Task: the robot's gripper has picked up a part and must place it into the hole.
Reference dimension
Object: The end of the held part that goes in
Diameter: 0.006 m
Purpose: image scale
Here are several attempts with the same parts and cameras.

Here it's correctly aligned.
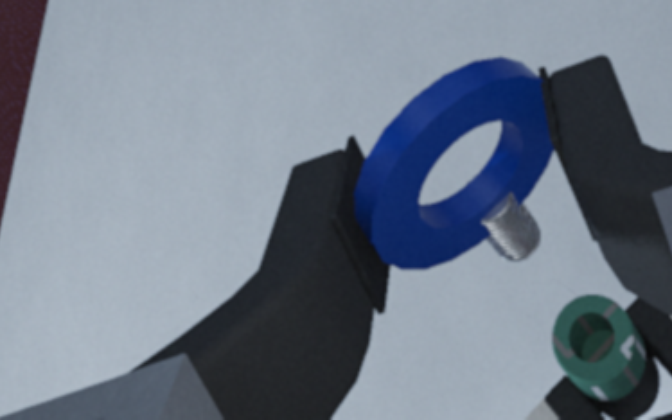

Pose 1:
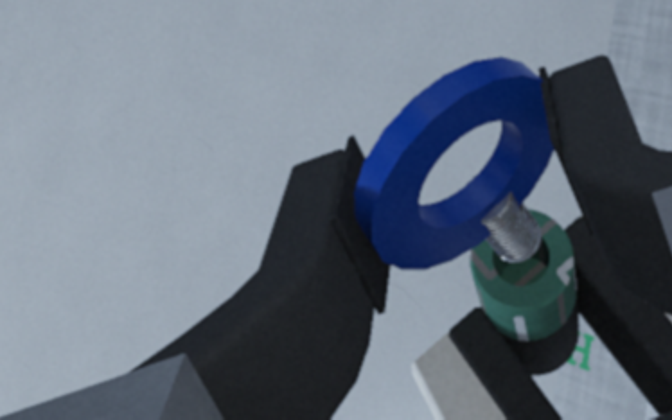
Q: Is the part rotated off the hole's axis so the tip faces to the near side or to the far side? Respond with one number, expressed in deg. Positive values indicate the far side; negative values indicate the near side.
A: 0

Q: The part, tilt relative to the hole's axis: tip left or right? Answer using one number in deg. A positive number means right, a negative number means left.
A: 12
